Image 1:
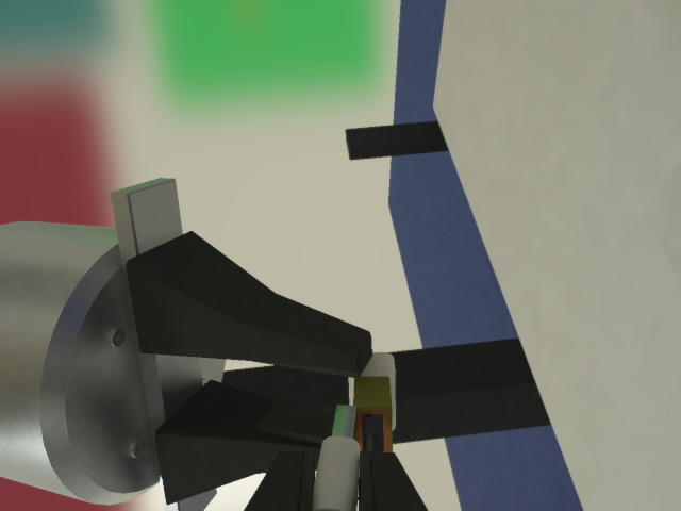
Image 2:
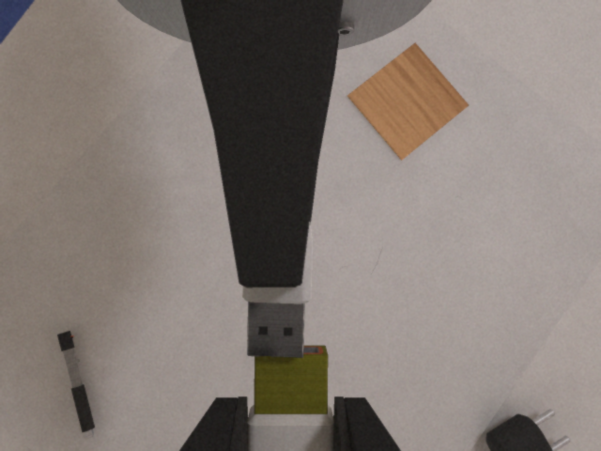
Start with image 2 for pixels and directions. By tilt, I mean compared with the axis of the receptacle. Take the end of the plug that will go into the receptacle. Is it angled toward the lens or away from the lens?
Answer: Away from the lens

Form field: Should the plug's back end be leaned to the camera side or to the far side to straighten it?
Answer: The back end should be leaned 3.4° to the far side.

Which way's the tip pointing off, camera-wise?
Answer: Away from the camera.

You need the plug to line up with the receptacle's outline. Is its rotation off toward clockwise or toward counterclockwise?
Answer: It's off toward clockwise.

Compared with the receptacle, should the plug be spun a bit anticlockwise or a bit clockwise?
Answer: anticlockwise

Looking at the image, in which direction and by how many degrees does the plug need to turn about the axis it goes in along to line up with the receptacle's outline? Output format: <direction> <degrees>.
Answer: counterclockwise 2.7

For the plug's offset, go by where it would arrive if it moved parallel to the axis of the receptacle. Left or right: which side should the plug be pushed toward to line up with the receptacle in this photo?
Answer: right

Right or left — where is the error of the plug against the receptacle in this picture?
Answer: Left

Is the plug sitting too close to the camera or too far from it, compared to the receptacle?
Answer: Too close
